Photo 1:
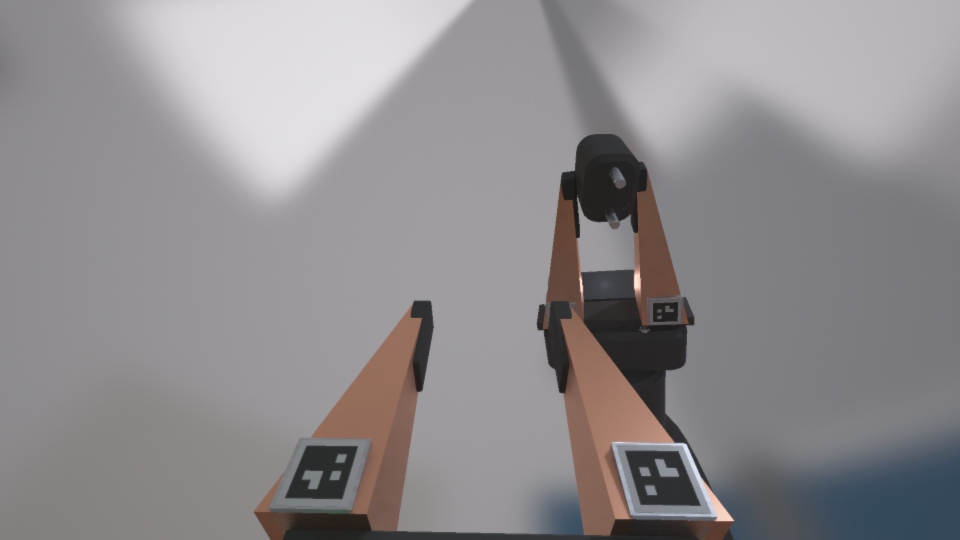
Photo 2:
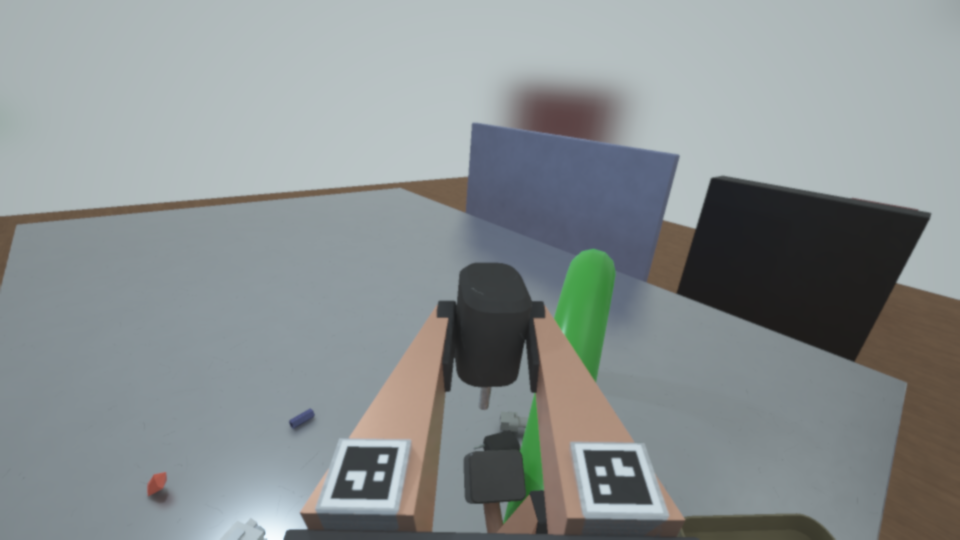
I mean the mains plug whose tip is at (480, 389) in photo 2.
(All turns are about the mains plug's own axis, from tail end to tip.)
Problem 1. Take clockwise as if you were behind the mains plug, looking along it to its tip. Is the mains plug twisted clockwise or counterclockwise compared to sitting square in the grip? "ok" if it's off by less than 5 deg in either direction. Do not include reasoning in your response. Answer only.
Counterclockwise
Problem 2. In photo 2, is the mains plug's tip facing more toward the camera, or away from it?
Away
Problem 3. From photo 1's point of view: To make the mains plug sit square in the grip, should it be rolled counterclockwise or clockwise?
Counterclockwise
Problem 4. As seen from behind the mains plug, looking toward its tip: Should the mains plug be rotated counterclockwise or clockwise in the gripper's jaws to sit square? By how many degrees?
Clockwise, 9 deg
